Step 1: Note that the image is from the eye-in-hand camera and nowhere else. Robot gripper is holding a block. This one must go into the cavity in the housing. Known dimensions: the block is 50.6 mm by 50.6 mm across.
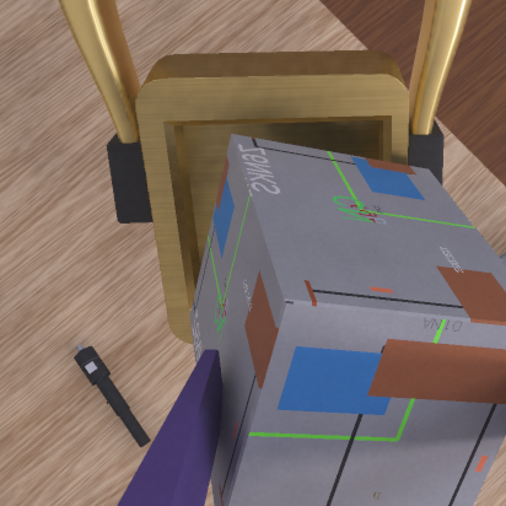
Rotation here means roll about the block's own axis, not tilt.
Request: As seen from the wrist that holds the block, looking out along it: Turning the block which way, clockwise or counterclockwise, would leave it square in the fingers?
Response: Counterclockwise

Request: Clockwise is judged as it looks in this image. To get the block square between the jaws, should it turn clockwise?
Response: No

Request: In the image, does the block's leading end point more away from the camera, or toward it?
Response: Away
